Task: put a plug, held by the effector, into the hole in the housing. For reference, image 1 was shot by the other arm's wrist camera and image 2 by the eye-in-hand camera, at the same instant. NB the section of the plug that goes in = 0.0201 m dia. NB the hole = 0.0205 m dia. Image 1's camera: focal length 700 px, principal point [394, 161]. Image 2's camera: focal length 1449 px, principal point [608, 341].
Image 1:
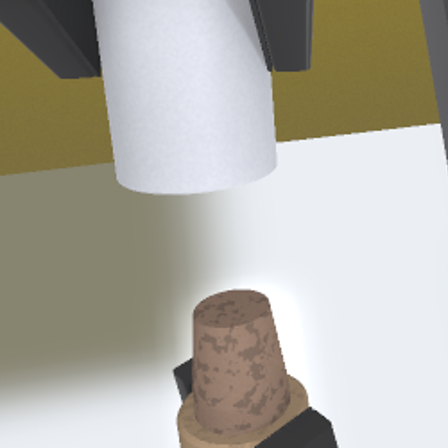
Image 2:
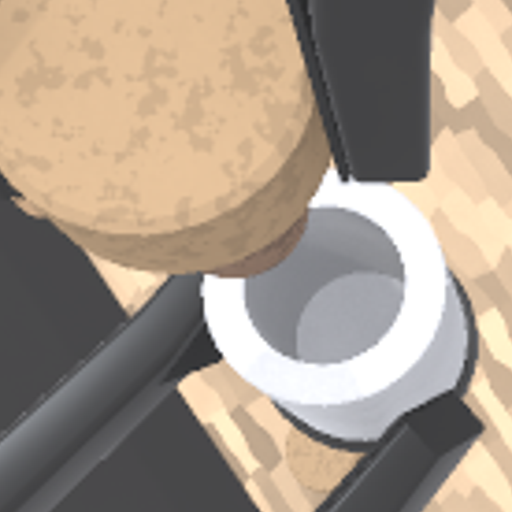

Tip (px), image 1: [231, 307]
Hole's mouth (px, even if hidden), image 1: [199, 170]
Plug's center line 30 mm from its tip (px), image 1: [246, 428]
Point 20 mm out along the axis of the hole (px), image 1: [209, 263]
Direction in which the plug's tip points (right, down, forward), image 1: [-0.03, -0.95, -0.31]
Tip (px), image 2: [235, 208]
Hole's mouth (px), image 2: [324, 284]
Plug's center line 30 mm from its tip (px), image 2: [164, 99]
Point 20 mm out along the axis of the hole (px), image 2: [294, 244]
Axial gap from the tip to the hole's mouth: 29.0 mm
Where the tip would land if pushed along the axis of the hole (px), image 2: [288, 272]
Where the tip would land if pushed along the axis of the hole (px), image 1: [219, 173]
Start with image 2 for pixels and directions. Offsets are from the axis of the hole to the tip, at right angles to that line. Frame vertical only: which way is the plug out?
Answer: Toward the top
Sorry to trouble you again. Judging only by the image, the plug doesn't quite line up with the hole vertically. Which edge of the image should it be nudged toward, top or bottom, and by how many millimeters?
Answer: Bottom, 1.6 mm
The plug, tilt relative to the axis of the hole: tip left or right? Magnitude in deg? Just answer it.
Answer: Left, 1 degree
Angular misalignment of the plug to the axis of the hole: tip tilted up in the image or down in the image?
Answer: Down
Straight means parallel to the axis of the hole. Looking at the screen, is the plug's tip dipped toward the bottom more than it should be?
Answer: Yes
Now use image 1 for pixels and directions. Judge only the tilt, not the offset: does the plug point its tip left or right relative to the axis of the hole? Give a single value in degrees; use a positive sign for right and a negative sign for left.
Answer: -1
